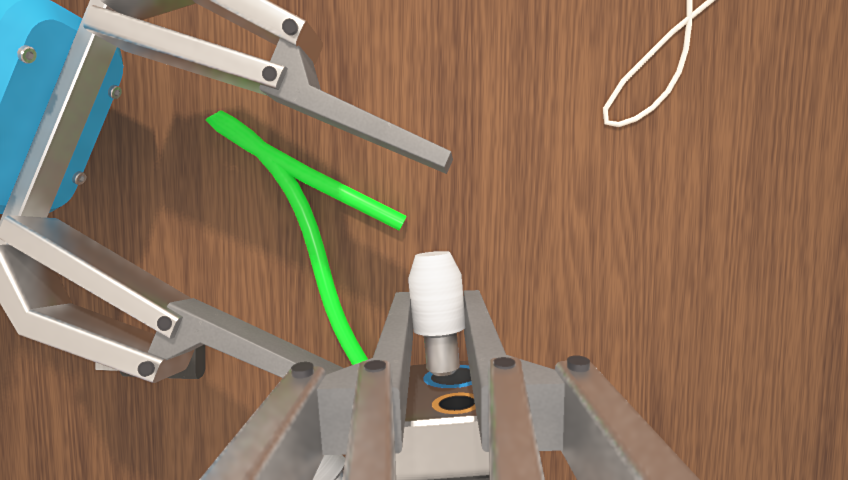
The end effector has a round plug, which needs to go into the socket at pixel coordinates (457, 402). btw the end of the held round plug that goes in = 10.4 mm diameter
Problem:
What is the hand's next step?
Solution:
Move the round plug 3.2 mm to the right and 7.8 mm toward the viewer. Then guide it straight in.
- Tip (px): [443, 371]
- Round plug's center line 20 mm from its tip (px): [437, 309]
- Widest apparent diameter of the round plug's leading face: 23 px
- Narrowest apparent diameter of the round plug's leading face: 8 px
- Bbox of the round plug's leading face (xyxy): [432, 367, 455, 375]
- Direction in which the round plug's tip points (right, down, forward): [0.09, 0.99, 0.09]
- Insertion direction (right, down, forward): [0.10, 0.99, 0.09]
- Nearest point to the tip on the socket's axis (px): [454, 379]
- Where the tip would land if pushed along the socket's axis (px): [445, 393]
